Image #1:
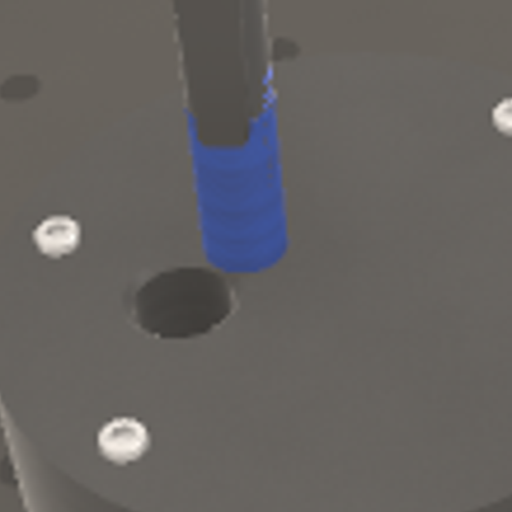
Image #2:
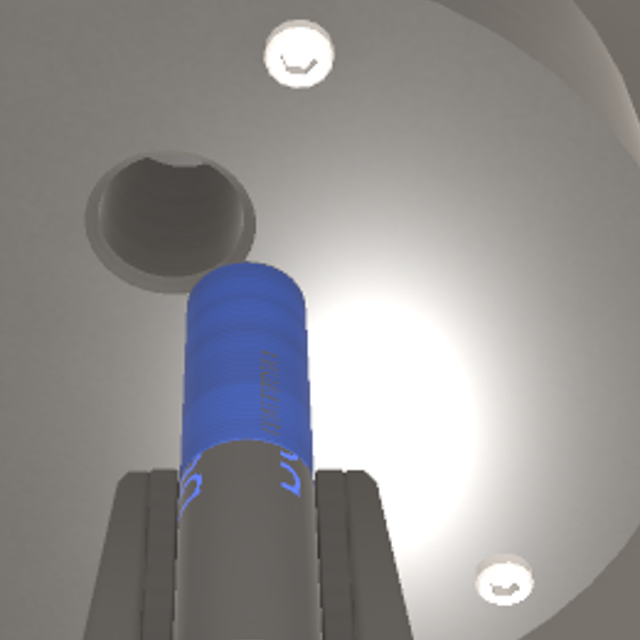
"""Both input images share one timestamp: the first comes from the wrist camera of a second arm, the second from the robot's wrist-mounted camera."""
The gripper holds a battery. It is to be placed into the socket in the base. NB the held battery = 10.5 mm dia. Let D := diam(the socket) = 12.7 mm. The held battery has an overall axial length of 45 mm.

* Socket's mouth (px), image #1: (181, 296)
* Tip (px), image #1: (246, 248)
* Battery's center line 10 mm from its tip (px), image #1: (239, 186)
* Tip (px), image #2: (246, 307)
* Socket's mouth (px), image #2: (170, 224)
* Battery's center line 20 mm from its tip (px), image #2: (246, 460)
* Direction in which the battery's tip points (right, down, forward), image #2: [0.02, -0.57, 0.82]
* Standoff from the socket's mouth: 1.6 mm
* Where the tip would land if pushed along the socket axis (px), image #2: (246, 296)
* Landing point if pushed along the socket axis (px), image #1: (247, 257)
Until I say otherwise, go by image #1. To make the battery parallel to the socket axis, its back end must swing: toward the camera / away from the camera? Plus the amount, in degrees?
1° toward
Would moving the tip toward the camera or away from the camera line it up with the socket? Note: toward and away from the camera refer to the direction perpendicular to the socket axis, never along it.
Toward
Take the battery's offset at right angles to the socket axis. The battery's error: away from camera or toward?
Away from the camera.
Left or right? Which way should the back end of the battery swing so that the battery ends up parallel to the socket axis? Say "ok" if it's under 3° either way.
ok
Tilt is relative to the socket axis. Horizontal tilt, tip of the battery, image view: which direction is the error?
Left
